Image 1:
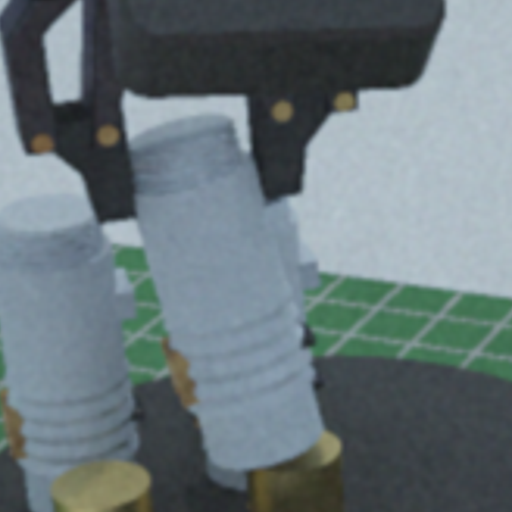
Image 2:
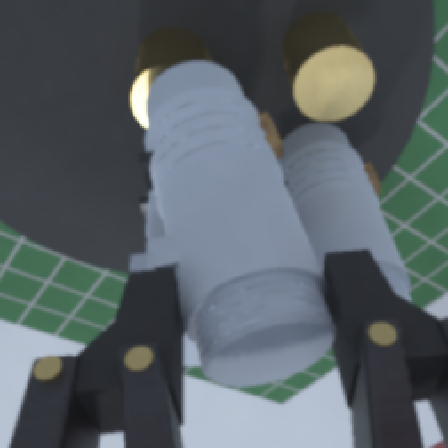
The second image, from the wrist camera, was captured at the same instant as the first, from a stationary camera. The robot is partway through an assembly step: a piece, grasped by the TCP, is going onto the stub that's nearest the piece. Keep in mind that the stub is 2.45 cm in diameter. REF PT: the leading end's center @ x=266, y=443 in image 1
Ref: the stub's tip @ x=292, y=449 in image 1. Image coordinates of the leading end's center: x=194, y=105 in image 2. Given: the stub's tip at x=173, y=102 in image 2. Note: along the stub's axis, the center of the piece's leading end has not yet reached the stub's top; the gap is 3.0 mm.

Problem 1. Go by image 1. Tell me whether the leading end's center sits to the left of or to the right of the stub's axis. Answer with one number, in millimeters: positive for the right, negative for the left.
-6.2

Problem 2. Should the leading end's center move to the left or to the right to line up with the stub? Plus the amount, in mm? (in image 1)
right, 6.2 mm

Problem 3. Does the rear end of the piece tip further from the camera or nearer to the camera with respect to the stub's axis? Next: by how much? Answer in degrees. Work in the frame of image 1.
further, 5°

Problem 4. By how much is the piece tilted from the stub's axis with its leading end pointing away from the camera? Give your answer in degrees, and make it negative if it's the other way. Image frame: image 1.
-5

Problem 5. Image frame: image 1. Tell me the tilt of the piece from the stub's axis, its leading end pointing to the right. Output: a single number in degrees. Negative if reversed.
10

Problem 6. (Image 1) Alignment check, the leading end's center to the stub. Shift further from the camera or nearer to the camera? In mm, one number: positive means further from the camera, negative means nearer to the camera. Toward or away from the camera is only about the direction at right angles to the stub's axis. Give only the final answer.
1.4

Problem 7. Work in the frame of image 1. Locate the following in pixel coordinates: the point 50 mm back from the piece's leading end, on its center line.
x=214, y=259

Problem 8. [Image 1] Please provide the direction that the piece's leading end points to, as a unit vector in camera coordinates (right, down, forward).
[0.23, 0.89, 0.38]

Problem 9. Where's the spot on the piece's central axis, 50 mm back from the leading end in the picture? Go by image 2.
x=232, y=231

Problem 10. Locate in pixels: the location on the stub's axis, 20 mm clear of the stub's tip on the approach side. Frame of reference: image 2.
x=171, y=139

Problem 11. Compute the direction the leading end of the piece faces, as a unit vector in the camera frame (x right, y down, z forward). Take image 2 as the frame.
[-0.24, -0.75, 0.62]

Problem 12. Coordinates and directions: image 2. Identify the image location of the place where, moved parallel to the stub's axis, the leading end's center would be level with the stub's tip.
x=193, y=100

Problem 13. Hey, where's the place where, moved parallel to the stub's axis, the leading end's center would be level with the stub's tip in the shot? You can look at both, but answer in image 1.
x=267, y=453
